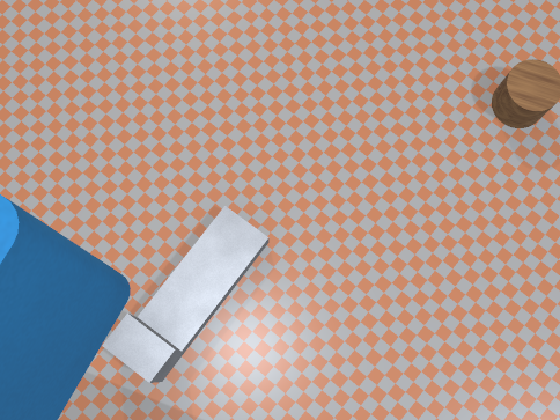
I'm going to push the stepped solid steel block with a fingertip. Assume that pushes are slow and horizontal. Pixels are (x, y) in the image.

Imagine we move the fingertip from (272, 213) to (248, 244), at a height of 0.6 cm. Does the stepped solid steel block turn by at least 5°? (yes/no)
no
